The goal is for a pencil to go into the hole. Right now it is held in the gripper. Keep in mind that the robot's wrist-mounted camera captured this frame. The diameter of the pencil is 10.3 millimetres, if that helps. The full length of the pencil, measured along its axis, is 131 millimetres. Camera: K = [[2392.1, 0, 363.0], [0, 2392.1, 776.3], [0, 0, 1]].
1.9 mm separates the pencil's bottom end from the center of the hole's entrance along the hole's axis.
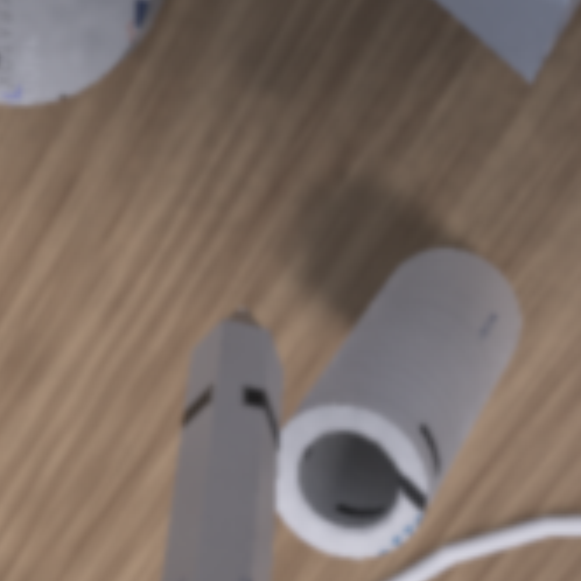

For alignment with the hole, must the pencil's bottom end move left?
no

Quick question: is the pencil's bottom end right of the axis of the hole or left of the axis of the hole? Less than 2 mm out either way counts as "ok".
left

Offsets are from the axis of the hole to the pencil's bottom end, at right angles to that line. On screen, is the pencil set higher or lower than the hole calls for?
higher

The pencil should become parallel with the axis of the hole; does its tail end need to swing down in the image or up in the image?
up

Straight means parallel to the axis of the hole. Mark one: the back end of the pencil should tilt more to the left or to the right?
left

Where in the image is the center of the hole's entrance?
x=346, y=482

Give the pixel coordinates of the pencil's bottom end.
x=242, y=310

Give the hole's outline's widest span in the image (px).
107 px

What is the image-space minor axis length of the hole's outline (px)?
93 px

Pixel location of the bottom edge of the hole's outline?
x=346, y=530

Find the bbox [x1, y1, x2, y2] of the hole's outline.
[295, 433, 398, 531]

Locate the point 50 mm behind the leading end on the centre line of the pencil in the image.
x=221, y=531

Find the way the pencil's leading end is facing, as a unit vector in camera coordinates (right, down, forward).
[0.00, -0.58, 0.81]

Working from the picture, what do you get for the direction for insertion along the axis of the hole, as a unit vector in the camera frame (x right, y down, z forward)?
[0.26, -0.52, 0.82]

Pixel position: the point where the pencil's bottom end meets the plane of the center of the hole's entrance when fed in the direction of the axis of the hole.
x=247, y=304

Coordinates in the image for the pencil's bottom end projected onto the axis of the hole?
x=342, y=489

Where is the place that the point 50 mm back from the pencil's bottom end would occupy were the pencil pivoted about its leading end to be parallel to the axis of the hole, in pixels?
x=88, y=496
